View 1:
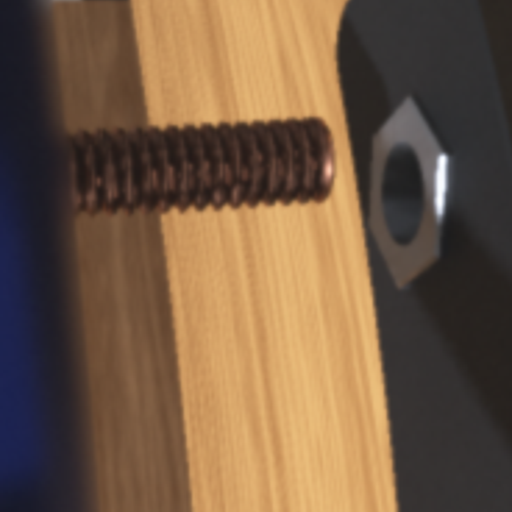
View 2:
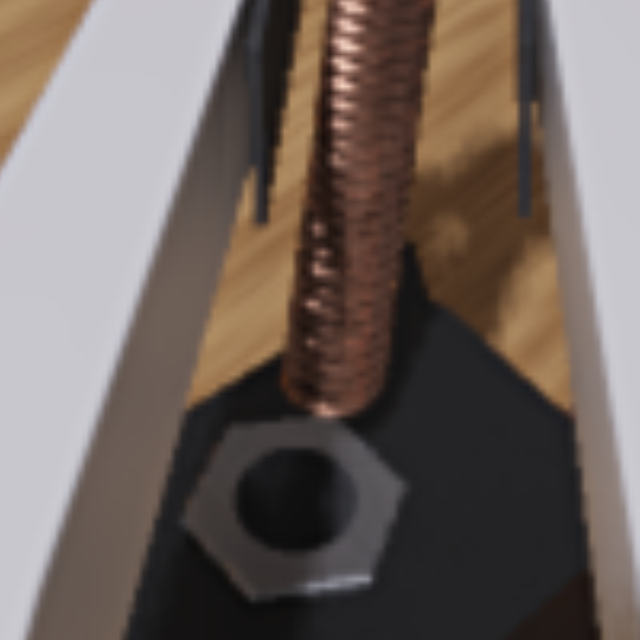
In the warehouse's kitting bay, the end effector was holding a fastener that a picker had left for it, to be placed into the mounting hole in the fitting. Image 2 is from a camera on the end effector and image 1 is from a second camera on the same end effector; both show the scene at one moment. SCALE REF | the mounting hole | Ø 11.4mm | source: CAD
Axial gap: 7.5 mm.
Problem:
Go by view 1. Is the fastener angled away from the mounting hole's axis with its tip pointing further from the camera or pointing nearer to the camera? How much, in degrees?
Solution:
1° nearer
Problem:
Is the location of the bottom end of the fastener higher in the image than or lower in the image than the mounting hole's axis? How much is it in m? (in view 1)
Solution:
0.0041 m higher
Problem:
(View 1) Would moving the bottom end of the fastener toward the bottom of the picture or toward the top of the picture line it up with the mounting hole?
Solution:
down
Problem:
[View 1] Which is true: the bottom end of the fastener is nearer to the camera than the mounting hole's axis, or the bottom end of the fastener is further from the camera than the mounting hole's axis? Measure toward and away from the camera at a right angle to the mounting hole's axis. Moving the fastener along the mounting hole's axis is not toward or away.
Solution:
further
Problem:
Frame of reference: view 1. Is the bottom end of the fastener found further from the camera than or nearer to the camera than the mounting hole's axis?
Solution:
further
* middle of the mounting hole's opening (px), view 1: [402, 193]
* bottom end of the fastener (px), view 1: [321, 159]
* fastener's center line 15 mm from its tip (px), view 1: [191, 167]
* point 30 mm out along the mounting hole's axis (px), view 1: [135, 203]
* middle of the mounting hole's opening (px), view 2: [296, 498]
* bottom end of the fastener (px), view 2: [331, 378]
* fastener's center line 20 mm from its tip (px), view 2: [355, 200]
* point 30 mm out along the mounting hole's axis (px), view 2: [344, 227]
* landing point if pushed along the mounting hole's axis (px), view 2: [320, 442]
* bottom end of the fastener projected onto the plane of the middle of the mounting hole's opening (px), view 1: [382, 157]
